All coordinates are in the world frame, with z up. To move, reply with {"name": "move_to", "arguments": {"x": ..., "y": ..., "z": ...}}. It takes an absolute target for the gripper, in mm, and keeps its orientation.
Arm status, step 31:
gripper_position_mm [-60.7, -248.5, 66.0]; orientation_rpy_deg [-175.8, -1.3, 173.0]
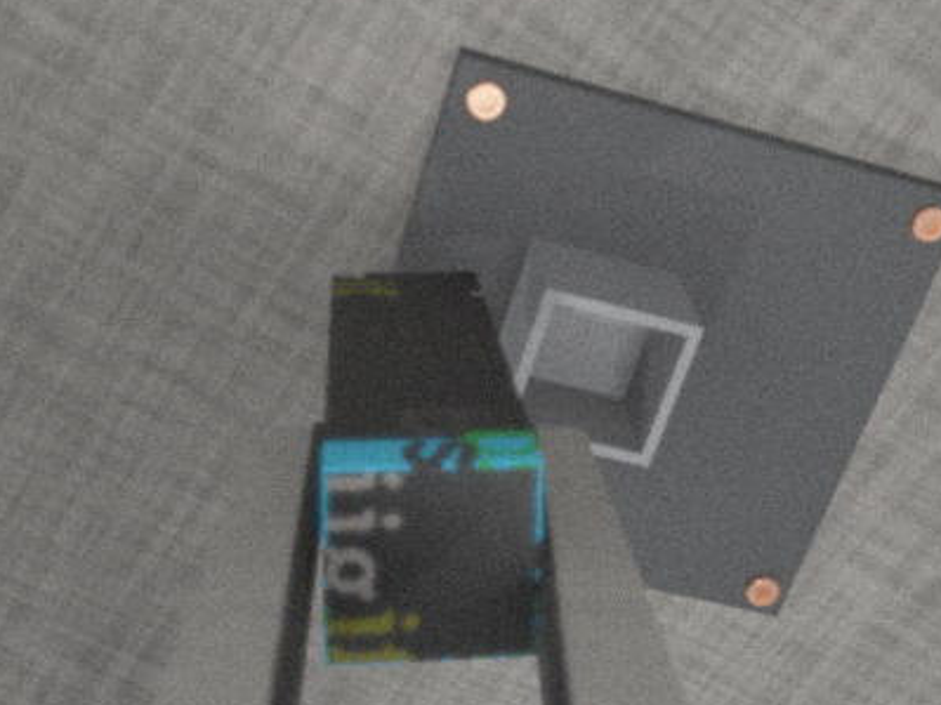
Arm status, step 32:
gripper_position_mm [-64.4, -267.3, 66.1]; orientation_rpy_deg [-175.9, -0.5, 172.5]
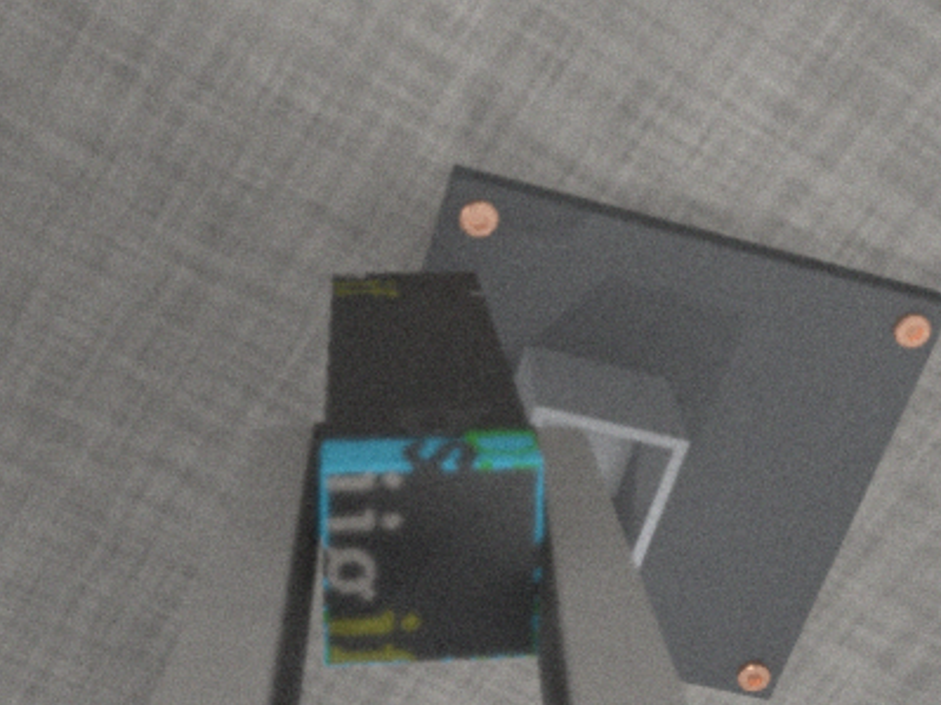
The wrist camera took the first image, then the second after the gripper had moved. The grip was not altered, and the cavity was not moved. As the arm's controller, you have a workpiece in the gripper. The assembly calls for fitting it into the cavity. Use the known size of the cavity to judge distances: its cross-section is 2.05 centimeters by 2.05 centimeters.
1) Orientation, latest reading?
[-175.9, -0.5, 172.5]
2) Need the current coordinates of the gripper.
[-64.4, -267.3, 66.1]
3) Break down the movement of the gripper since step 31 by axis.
[-3.7, -18.8, 0.1]
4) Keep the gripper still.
{"name": "move_to", "arguments": {"x": -64.4, "y": -267.3, "z": 66.1}}
